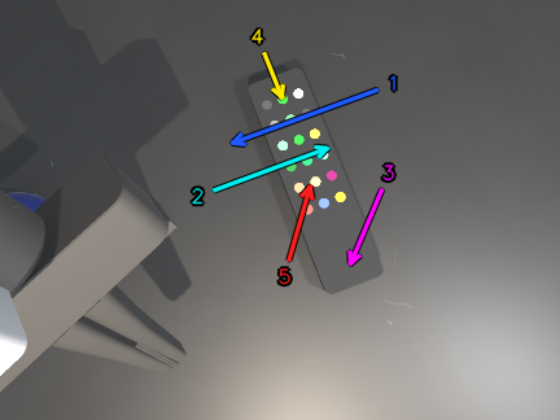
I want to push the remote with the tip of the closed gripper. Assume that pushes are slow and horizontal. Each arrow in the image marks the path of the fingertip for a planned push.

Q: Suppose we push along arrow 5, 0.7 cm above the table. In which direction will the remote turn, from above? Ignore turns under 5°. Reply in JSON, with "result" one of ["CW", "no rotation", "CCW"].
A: {"result": "CCW"}
